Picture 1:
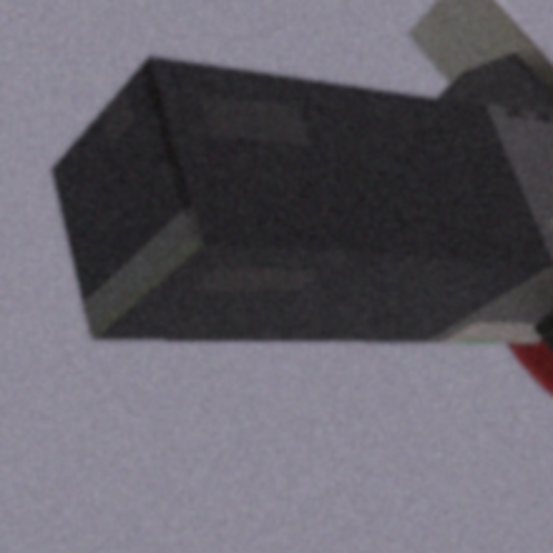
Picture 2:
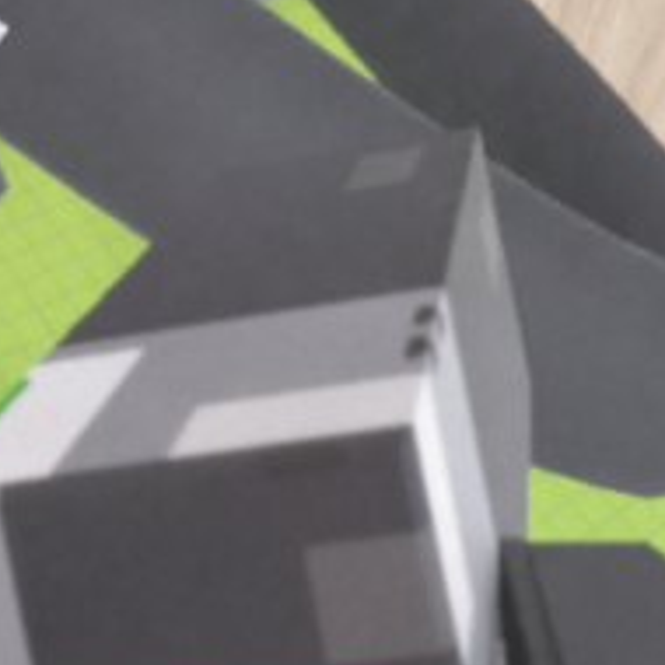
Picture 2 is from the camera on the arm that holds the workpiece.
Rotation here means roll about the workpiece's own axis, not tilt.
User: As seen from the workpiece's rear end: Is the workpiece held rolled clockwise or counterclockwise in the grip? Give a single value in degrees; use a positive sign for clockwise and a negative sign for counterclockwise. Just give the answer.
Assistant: -11.7
